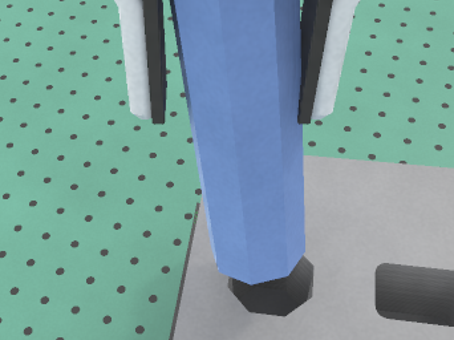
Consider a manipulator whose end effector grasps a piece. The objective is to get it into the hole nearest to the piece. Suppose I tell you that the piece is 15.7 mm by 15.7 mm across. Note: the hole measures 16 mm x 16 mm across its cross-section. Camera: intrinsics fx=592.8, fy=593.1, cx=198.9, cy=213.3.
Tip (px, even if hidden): [257, 252]
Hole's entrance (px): [271, 276]
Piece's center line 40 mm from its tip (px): [237, 47]
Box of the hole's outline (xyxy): [228, 240, 313, 316]
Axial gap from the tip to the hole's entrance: 8.7 mm
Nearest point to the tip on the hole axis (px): [273, 253]
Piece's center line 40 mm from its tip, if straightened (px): [265, 88]

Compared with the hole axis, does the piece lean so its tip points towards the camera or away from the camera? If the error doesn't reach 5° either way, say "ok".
Towards

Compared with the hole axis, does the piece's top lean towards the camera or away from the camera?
Away
